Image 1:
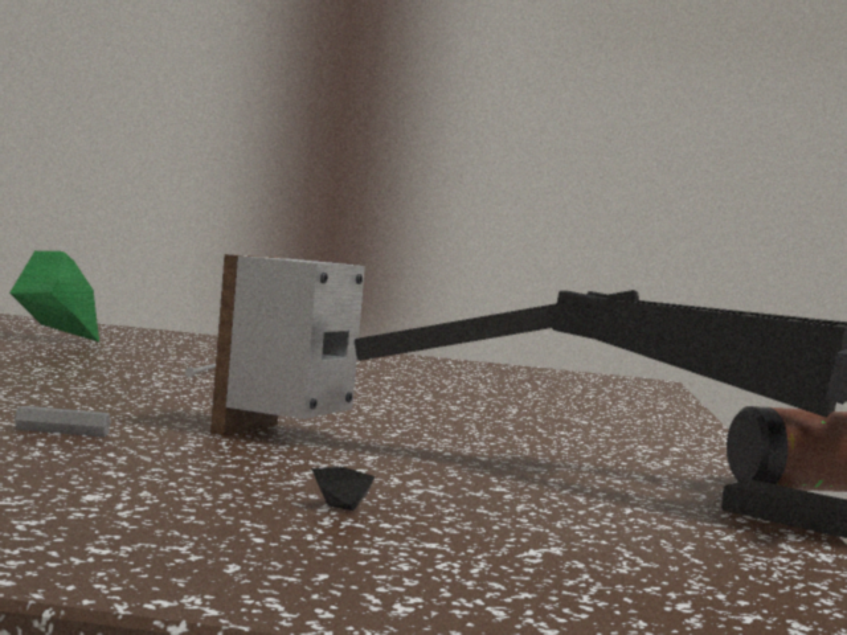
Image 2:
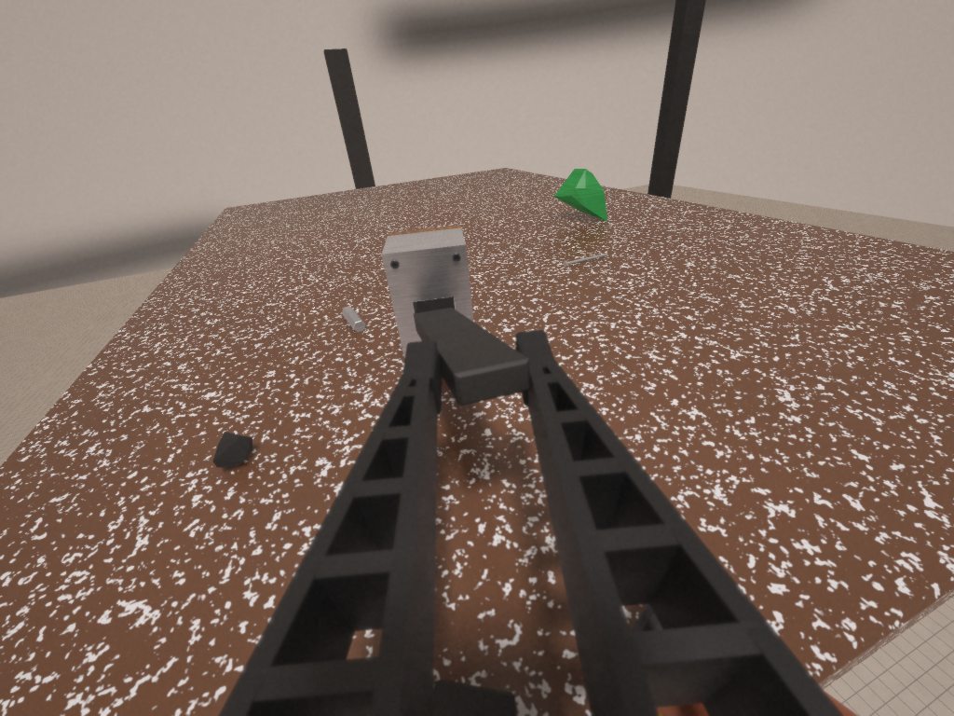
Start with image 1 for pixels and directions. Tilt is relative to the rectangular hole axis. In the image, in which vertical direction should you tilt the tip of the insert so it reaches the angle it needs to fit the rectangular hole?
Up
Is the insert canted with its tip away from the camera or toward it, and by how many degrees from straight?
Tip toward the camera, 8.5°
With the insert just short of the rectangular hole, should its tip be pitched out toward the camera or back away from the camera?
Back away from the camera
